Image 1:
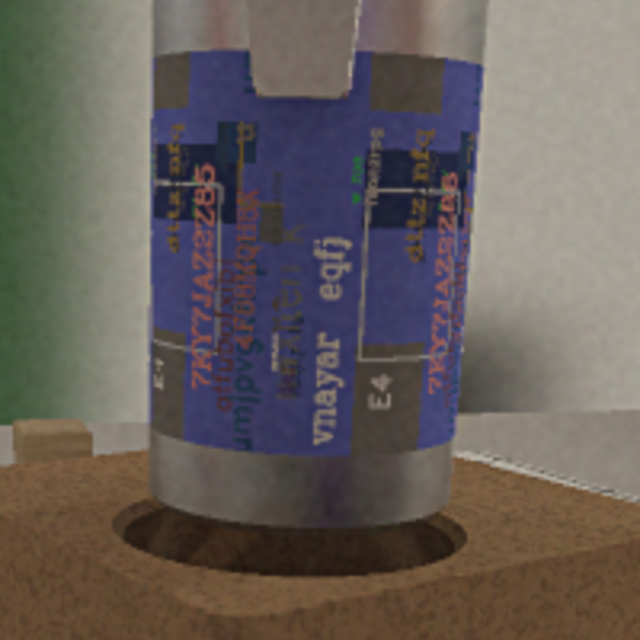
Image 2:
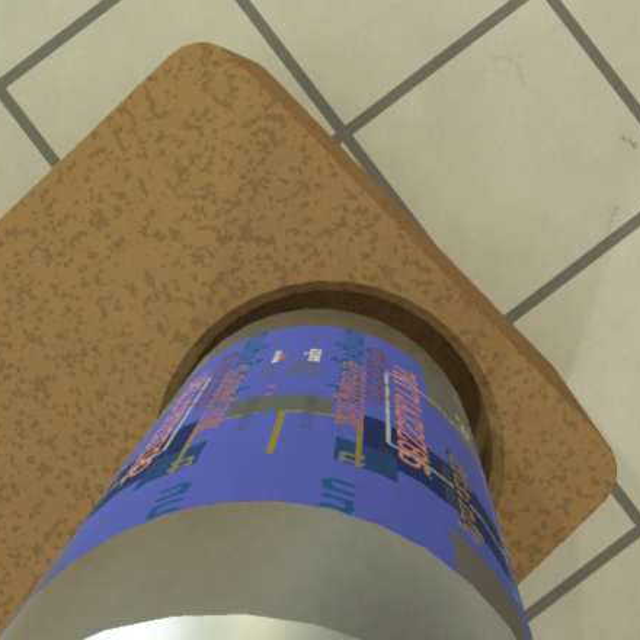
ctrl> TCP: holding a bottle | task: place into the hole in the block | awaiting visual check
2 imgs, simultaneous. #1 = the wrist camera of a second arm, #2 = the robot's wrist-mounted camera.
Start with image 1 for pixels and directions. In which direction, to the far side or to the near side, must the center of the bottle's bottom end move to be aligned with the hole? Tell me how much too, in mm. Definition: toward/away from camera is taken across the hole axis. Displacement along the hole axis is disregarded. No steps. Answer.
Near side, 1 mm
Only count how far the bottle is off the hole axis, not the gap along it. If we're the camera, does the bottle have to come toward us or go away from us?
toward us
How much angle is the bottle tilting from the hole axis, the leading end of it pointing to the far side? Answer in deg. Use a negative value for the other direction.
0.0
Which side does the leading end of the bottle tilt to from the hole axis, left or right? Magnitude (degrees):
0.0 degrees
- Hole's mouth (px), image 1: [288, 525]
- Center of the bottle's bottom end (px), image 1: [297, 500]
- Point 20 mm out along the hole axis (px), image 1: [293, 413]
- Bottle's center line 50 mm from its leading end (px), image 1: [310, 206]
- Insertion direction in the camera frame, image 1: [-0.03, 0.96, 0.29]
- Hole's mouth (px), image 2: [328, 457]
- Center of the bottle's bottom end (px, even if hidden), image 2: [318, 460]
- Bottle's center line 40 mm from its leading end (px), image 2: [295, 595]
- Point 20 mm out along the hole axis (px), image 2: [321, 511]
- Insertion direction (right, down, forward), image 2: [0.00, 0.00, 1.00]
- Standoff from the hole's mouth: 4 mm
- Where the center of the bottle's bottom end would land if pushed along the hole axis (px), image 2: [320, 449]
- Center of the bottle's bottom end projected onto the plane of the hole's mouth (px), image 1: [296, 523]
